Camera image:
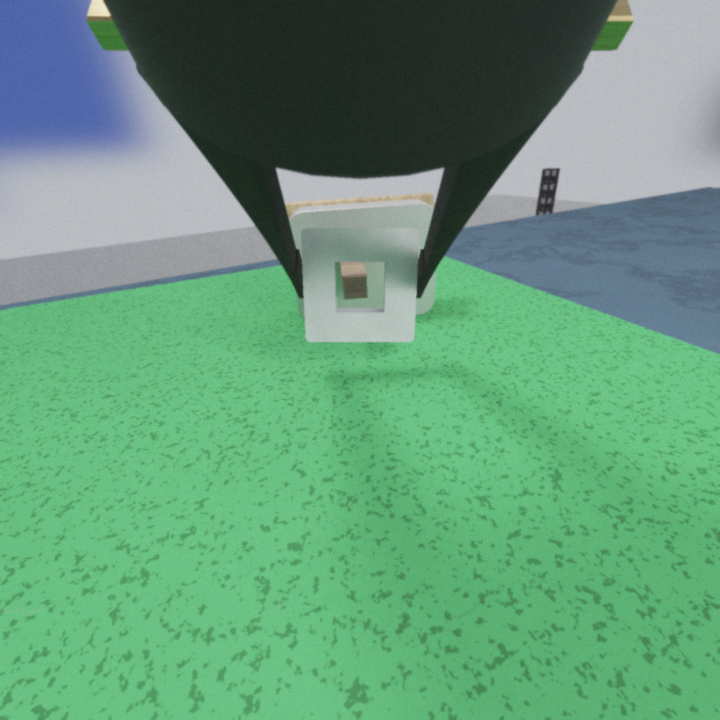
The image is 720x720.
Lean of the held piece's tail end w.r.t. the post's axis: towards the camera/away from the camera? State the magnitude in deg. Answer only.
10° towards

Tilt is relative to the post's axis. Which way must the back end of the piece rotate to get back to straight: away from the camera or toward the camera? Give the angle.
Away from the camera, 10°

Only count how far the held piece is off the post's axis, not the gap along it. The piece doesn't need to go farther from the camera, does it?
Yes, it does.

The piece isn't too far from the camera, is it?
No, it isn't.

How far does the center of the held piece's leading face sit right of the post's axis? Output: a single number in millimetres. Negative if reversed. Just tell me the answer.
2.5

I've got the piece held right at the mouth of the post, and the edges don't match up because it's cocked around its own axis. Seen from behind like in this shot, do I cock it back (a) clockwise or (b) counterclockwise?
b

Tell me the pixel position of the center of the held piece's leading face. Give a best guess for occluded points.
(359, 285)

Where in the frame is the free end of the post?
(355, 287)

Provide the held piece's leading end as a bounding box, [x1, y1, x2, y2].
[303, 227, 416, 337]

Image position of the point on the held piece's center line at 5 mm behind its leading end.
(359, 286)

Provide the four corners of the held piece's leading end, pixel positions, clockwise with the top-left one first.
(303, 227), (416, 227), (411, 337), (308, 337)

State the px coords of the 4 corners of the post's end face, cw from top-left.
(343, 277), (365, 276), (366, 297), (345, 298)

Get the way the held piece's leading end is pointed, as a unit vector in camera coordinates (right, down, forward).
[0.00, -0.33, 0.94]

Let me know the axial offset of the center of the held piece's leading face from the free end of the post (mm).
16.4

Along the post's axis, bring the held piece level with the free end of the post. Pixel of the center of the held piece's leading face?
(357, 274)
